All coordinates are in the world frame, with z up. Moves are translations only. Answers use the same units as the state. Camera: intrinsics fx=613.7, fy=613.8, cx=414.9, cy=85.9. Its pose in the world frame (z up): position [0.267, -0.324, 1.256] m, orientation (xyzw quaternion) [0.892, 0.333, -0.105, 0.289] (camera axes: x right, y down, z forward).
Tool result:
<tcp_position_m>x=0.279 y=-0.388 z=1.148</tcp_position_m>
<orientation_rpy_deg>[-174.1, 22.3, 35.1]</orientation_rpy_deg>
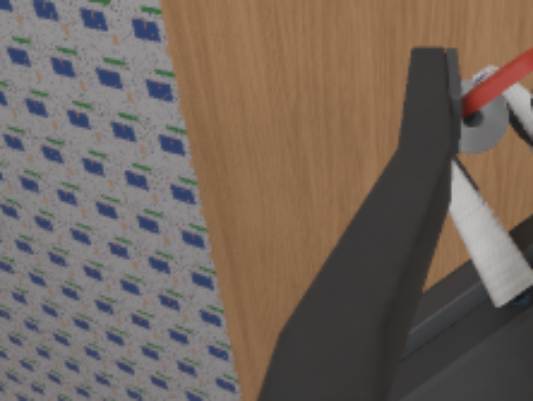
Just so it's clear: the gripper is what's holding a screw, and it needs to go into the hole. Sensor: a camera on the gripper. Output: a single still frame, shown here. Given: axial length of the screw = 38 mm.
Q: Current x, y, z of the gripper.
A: x=0.279 y=-0.388 z=1.148
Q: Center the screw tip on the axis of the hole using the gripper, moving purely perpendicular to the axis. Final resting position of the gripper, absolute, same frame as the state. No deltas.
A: x=0.283 y=-0.395 z=1.153
